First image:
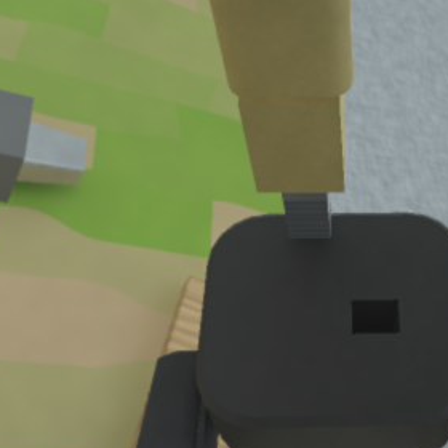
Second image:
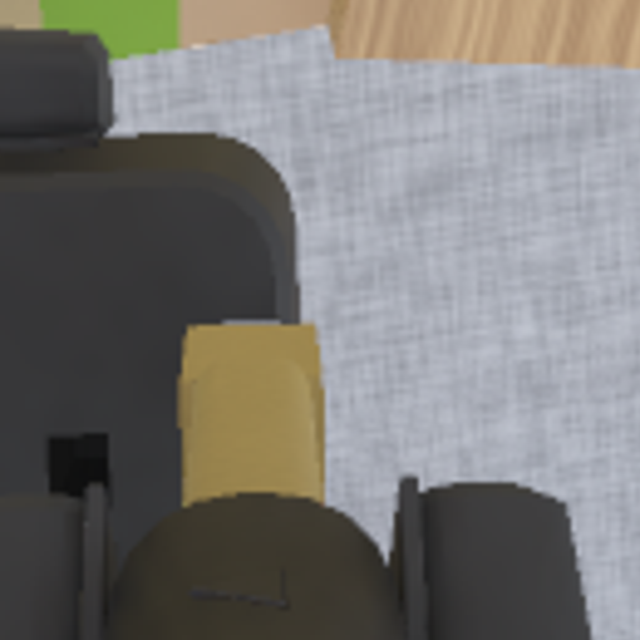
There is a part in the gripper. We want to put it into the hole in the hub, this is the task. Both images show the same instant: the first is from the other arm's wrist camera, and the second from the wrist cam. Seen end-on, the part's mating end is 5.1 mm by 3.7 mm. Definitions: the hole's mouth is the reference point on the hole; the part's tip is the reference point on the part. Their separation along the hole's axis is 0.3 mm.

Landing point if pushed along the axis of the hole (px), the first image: [310, 227]
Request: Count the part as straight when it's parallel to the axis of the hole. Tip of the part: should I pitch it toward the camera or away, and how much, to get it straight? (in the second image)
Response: Toward, 3.1°
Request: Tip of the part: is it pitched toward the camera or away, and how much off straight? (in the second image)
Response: Away, 3.1°
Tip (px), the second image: [251, 356]
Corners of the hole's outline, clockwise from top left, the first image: [351, 300], [398, 299], [400, 333], [352, 334]
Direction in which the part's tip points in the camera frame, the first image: [0.01, 0.64, 0.77]
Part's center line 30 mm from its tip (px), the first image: [288, 47]
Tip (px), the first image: [310, 226]
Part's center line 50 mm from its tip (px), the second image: [254, 609]
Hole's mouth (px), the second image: [78, 474]
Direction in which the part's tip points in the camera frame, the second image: [-0.07, -0.02, 1.00]
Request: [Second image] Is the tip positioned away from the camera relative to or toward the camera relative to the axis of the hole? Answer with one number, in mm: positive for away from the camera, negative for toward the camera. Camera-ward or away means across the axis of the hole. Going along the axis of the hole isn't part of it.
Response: -11.2
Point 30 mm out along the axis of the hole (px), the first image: [389, 167]
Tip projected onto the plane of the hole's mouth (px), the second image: [252, 355]
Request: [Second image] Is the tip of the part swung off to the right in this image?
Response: No.
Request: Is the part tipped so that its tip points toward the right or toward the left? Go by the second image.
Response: Its tip points toward the left.
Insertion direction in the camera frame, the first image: [-0.03, 0.60, 0.80]
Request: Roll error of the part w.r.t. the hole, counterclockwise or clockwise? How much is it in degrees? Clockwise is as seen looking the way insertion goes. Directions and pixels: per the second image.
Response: Clockwise, 1.7°
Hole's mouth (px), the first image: [375, 316]
